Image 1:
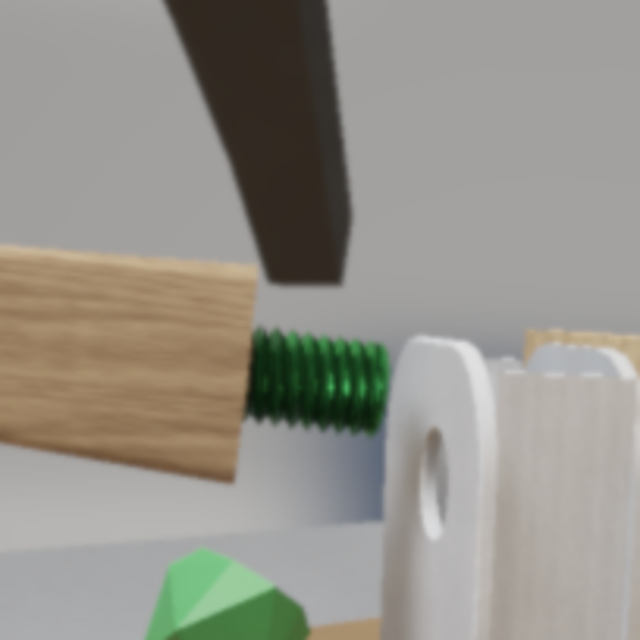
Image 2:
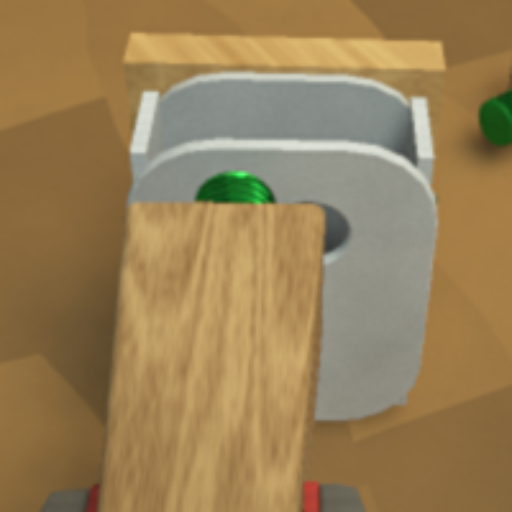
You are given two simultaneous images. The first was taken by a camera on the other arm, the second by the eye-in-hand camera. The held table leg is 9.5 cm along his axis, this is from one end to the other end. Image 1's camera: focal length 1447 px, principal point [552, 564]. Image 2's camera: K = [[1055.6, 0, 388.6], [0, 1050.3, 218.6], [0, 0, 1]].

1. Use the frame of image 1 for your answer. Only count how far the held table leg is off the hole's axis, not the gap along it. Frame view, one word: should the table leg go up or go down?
down
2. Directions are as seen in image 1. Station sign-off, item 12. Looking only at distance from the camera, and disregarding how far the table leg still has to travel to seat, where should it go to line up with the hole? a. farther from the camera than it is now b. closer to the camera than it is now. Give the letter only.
b
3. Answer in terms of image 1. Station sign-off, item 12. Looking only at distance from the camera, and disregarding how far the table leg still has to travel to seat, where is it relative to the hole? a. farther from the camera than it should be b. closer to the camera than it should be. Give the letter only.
a
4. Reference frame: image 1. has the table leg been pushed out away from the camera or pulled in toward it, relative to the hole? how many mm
pushed out away from the camera, 12.7 mm
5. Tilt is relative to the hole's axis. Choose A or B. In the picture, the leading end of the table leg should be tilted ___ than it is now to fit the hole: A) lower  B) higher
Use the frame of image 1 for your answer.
B
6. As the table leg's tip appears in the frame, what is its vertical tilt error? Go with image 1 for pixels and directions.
Tip tilted down
